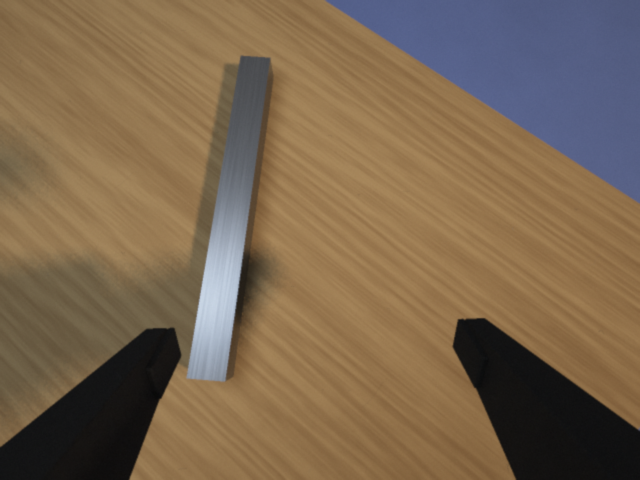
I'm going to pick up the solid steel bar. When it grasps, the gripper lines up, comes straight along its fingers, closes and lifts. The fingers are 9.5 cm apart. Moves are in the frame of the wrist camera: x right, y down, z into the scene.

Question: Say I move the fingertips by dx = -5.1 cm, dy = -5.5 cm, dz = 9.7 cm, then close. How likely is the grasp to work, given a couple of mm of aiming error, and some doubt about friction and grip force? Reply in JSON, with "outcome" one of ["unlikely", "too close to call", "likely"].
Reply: {"outcome": "likely"}

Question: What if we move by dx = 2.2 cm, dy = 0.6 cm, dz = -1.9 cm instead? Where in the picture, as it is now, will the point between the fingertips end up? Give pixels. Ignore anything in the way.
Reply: (391, 378)

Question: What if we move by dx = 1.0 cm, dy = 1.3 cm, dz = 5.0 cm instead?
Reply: (338, 334)

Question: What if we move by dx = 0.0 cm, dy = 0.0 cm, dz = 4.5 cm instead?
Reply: (318, 309)

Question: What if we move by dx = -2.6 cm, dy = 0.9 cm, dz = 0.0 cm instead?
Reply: (243, 361)
